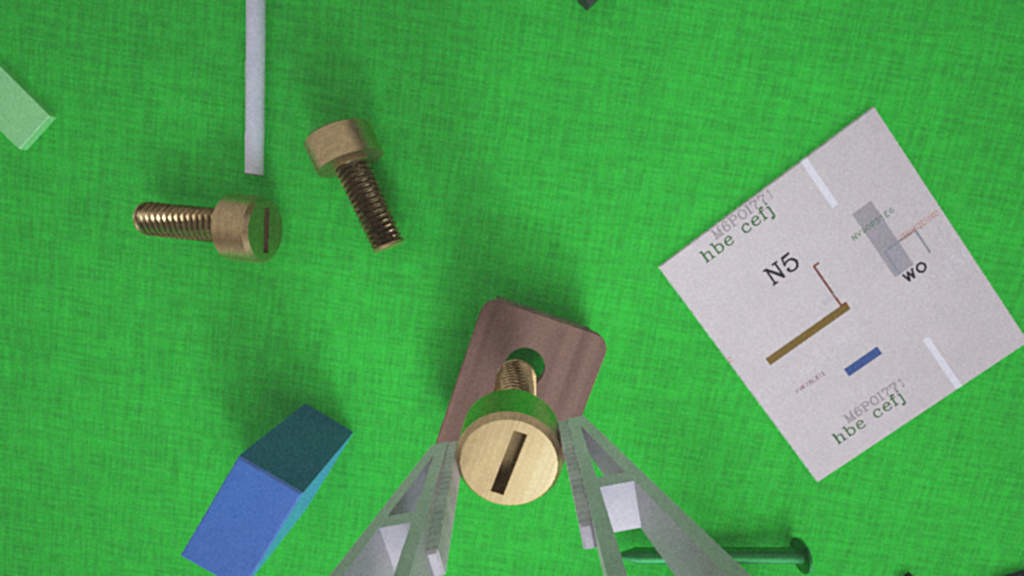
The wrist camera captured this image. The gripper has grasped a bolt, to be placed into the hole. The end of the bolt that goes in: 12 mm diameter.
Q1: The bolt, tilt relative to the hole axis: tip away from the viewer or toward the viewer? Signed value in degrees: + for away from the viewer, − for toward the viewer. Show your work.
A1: If it were straight, the bolt would be seen about 19° from end-on
It's seen about 26° from end-on
Its back end leans 26 - 19 = 7° away from the viewer, so its tip points toward the viewer
So: -7
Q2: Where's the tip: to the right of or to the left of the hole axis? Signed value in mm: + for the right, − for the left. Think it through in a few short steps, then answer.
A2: Tip at [516, 376], hole at [524, 367]
Gap along the axis ≈ 11.7 mm
Pushed straight in, it lands at [516, 364]
Its miss has a component of 8.5 px to the left
Scale that way ≈ 3.04 px/mm
Offset = 8.5 / 3.04 = 2.8 mm
So: -2.8
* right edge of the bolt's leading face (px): [535, 376]
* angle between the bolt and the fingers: 4 degrees
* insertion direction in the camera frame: [0.02, -0.12, 0.99]
